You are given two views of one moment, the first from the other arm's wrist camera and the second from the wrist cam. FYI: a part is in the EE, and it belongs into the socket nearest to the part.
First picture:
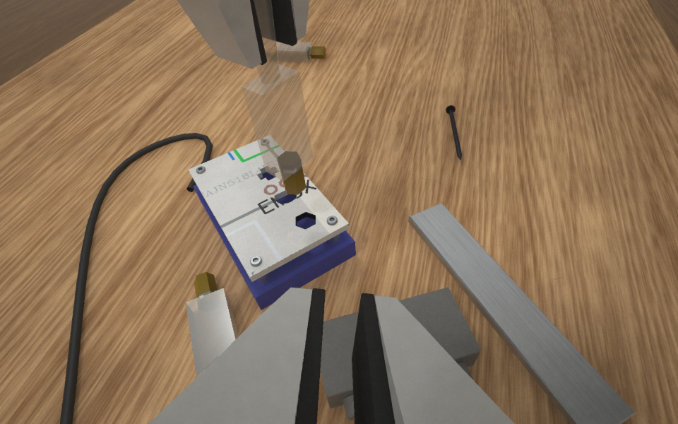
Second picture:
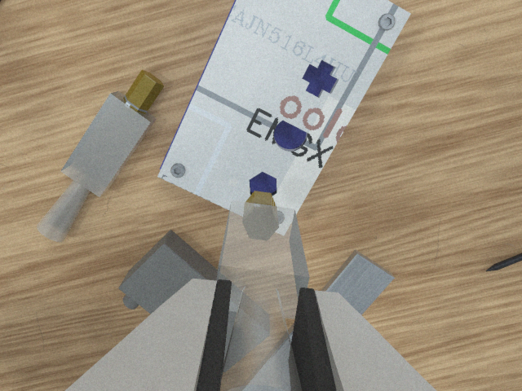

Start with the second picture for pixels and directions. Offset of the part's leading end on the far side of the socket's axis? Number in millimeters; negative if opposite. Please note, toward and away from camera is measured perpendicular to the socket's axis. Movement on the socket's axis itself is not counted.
-1
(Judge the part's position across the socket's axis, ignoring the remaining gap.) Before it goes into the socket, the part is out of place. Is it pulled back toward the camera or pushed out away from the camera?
Pulled back
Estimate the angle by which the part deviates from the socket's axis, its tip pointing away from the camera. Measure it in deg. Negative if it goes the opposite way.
0
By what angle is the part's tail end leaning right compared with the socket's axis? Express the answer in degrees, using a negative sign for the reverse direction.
0
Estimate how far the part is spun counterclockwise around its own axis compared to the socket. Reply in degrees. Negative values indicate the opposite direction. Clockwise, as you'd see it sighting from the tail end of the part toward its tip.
+19
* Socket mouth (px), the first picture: [305, 220]
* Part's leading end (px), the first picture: [295, 187]
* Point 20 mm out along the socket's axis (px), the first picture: [299, 190]
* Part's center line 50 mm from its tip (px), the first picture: [270, 77]
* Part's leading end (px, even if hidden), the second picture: [260, 204]
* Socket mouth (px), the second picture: [263, 186]
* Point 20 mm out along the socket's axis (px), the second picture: [263, 206]
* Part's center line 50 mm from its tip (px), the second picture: [260, 294]
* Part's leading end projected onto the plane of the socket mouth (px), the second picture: [260, 183]
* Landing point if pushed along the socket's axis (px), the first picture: [302, 220]
